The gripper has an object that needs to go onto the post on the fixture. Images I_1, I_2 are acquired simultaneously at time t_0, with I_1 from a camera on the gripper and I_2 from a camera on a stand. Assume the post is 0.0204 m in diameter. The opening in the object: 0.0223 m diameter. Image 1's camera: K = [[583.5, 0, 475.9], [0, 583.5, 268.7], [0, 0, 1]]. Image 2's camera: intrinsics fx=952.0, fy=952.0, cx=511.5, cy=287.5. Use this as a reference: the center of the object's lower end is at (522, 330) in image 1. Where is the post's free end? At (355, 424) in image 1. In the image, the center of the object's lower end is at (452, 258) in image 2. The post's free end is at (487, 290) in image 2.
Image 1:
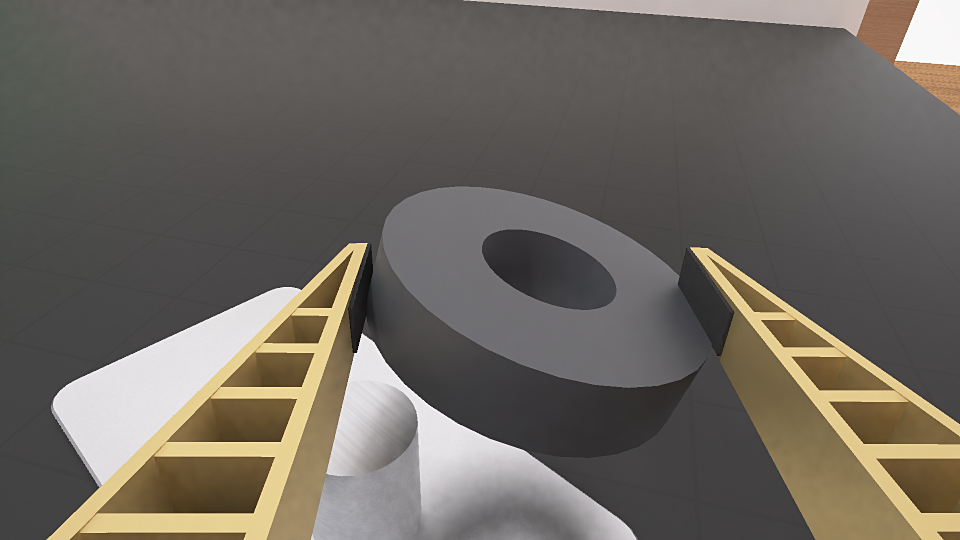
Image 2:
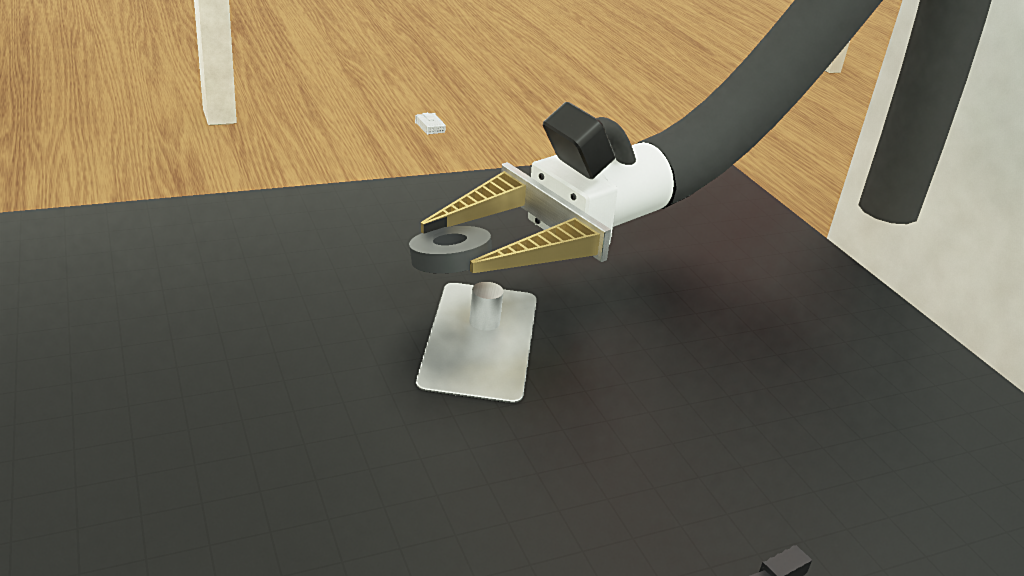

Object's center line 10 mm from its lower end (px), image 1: (542, 282)
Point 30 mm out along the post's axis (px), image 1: (336, 273)
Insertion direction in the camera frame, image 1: [-0.03, 0.83, 0.55]
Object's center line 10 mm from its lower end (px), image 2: (450, 244)
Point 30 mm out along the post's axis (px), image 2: (491, 250)
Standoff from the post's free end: 12.2 mm
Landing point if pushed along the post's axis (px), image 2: (451, 274)
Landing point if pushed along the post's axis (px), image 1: (518, 383)
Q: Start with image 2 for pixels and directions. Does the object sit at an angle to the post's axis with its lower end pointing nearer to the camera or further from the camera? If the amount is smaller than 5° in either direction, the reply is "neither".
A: Nearer
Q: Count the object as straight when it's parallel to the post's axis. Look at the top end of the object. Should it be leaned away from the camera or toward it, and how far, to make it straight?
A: Toward the camera, 10 degrees
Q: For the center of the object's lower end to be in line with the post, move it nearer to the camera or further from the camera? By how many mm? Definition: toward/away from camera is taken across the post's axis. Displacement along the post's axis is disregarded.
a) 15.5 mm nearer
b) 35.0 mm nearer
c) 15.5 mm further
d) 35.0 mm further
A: a
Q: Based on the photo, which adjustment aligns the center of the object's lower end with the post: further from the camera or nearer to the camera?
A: Nearer
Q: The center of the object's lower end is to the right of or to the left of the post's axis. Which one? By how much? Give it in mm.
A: 24.8 mm left
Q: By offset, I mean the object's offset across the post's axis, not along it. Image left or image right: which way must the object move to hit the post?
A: Image right
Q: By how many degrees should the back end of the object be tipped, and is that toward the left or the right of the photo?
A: 11°, toward the right.
